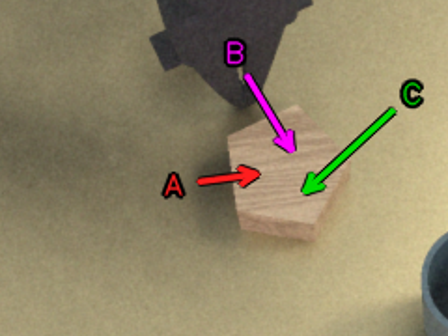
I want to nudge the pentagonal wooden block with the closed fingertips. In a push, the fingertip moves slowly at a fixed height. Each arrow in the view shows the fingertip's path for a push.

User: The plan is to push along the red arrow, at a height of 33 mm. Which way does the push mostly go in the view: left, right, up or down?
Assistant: right

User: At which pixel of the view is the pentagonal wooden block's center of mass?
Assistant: (286, 176)

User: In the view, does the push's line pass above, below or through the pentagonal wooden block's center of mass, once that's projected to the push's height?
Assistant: Through it

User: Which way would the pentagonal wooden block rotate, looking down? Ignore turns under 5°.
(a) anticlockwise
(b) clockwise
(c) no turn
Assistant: c
